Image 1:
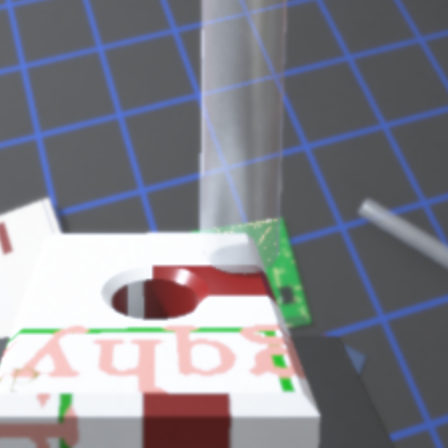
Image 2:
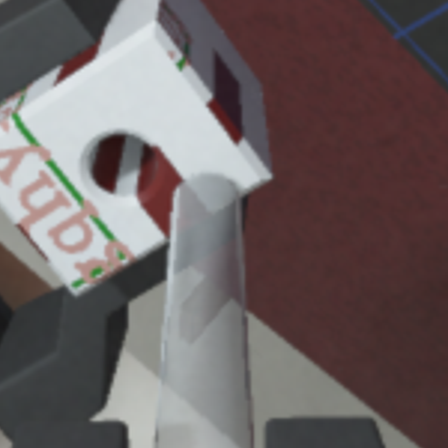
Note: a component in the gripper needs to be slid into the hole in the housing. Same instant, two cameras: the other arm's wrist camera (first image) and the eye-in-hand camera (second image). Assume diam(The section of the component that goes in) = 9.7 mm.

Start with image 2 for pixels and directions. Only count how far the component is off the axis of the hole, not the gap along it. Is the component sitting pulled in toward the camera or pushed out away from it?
Pushed out away from the camera, 3 mm.
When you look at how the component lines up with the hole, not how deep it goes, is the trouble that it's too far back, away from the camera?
Yes
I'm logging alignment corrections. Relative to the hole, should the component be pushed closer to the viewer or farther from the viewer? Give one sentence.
It should be pushed closer to the viewer.
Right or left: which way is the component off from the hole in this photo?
It's off to the right.
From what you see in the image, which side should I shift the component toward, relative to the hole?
The left
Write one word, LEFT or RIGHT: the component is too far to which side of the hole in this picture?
RIGHT
